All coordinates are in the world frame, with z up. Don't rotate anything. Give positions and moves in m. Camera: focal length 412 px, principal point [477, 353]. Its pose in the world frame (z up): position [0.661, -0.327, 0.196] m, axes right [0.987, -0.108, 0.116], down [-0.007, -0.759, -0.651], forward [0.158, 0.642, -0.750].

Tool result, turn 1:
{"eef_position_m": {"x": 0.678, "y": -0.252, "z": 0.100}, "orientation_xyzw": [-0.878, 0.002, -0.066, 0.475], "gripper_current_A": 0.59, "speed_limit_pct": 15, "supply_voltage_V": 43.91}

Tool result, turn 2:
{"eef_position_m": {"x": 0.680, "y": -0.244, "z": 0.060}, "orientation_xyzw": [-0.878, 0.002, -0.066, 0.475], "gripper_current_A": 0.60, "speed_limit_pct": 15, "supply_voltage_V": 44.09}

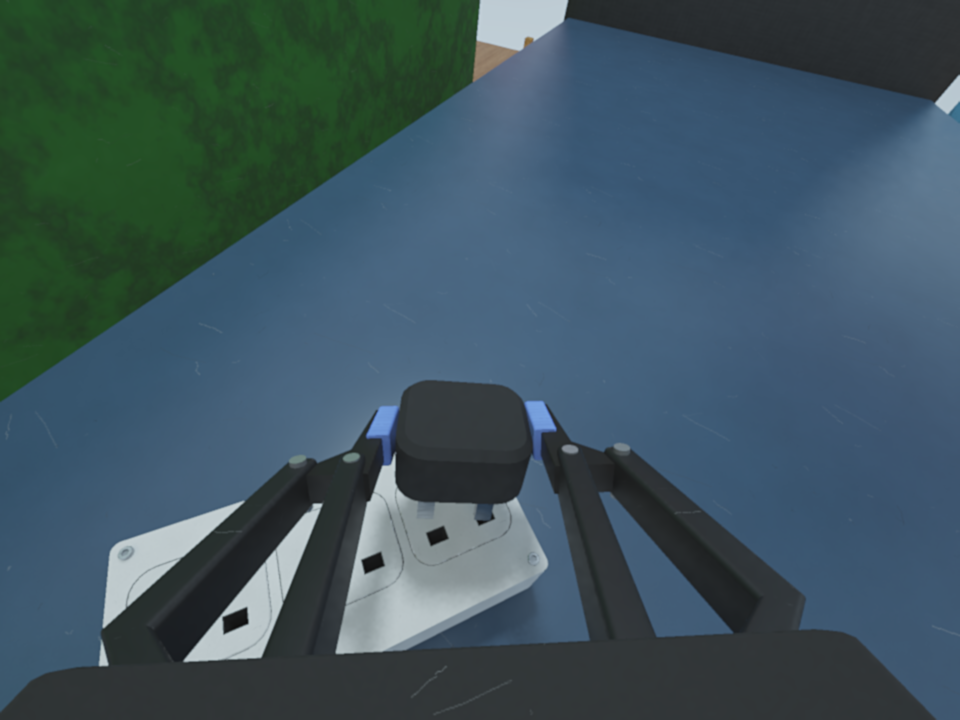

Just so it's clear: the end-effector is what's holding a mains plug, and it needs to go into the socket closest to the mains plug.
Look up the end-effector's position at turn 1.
{"x": 0.678, "y": -0.252, "z": 0.100}
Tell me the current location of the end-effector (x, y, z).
{"x": 0.680, "y": -0.244, "z": 0.060}
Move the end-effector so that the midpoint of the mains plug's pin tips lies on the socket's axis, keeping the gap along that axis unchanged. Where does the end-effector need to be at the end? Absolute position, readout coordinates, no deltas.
{"x": 0.681, "y": -0.242, "z": 0.060}
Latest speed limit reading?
15%
